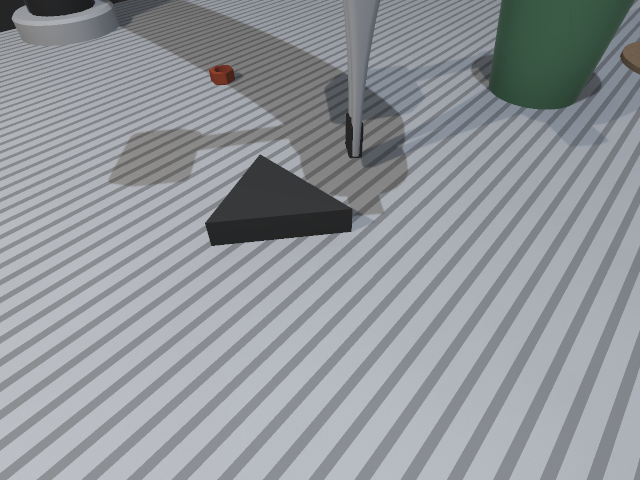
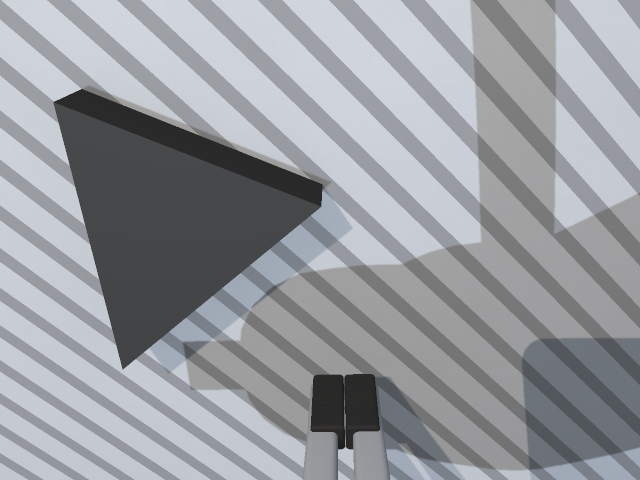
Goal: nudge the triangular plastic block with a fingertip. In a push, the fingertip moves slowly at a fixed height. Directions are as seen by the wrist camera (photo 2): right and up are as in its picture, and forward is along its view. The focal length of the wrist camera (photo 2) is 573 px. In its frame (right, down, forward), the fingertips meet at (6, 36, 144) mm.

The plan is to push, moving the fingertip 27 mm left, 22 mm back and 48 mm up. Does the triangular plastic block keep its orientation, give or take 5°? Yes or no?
No

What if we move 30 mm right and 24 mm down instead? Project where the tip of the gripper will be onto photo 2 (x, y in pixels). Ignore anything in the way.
(463, 479)
